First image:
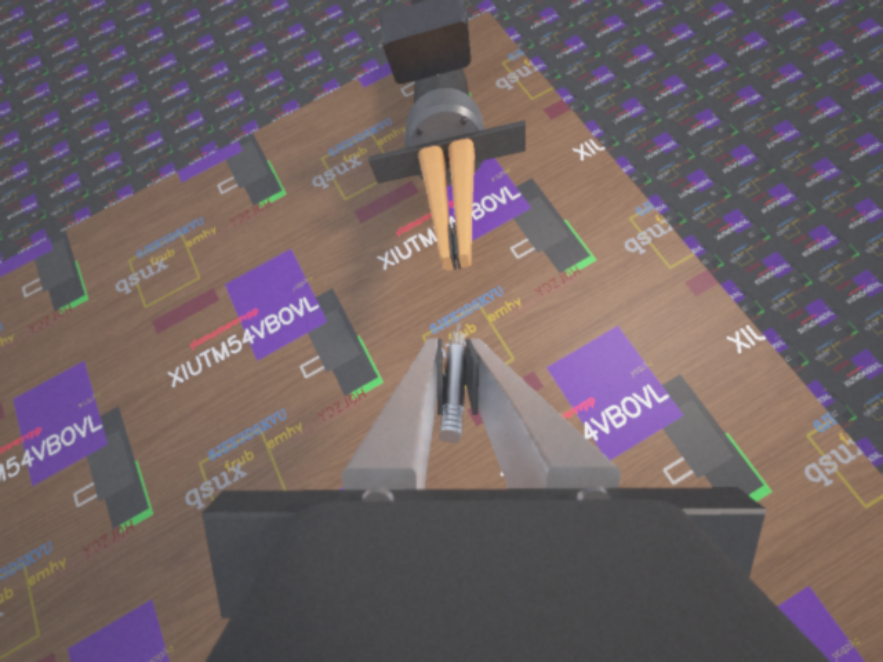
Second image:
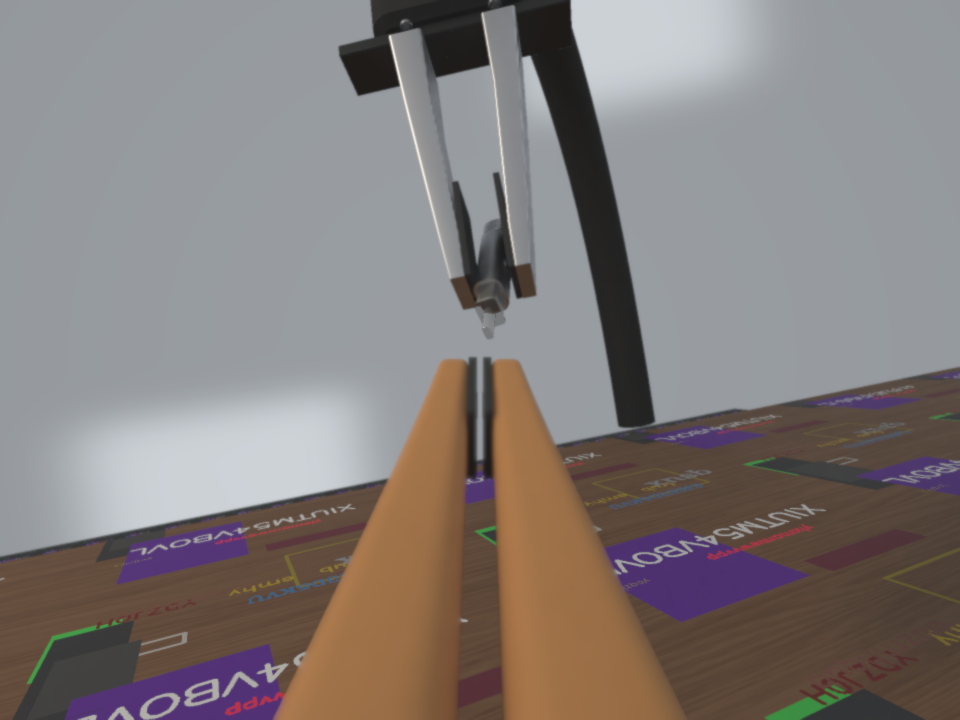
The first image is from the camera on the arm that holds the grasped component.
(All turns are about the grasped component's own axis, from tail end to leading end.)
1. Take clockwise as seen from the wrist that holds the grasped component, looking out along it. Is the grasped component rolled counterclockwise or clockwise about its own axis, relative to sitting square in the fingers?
Clockwise

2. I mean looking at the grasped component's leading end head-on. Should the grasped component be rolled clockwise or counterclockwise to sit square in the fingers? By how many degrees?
Clockwise, 11.4 degrees
